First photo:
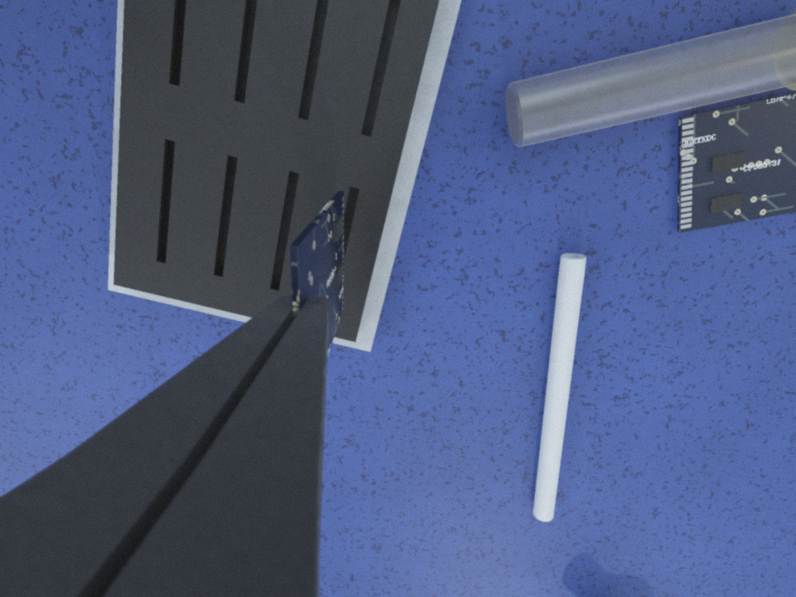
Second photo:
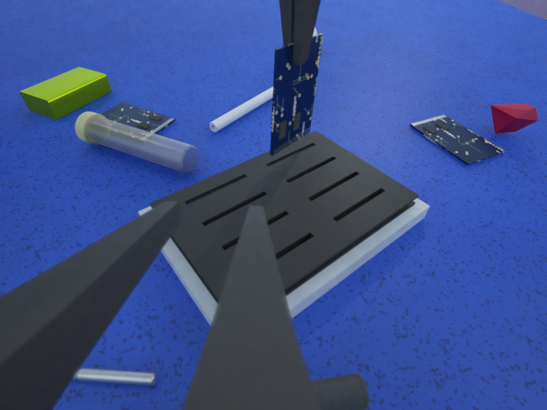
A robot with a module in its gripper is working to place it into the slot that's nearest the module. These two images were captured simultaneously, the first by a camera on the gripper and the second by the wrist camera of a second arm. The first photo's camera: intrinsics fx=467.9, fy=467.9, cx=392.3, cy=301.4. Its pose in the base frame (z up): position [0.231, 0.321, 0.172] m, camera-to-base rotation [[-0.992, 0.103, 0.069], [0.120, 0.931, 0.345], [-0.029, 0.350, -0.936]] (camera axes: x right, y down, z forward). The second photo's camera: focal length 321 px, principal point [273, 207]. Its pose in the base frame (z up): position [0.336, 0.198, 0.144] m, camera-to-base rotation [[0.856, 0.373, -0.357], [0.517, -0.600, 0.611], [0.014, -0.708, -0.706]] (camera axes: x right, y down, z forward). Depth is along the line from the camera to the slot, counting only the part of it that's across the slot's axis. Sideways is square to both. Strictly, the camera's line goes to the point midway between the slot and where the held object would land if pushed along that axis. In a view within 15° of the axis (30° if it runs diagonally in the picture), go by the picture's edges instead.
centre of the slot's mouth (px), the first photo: [341, 248]
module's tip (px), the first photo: [341, 252]
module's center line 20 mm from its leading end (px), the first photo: [331, 273]
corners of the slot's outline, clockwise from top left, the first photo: [350, 186], [359, 188], [334, 304], [325, 302]
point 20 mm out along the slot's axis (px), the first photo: [332, 264]
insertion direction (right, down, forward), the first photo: [0.03, -0.35, 0.94]
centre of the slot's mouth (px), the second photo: [291, 154]
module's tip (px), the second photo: [290, 143]
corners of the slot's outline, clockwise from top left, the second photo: [265, 164], [312, 142], [316, 144], [268, 166]
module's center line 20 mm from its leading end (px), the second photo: [293, 115]
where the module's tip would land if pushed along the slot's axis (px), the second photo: [290, 153]
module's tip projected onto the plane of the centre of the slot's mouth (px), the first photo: [344, 246]

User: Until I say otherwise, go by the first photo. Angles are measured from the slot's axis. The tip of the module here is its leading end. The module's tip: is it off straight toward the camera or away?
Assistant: Toward, by 2°.

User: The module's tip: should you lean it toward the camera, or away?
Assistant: away

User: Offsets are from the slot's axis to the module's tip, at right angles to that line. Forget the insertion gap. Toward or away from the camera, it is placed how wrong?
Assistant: Too much toward the camera

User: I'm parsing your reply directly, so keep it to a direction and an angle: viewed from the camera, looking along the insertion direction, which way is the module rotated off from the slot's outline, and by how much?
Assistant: counterclockwise 11°

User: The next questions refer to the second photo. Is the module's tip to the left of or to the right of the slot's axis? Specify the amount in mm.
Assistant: 1.1 mm left

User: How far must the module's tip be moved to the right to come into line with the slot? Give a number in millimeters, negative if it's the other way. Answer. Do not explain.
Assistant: 1.1
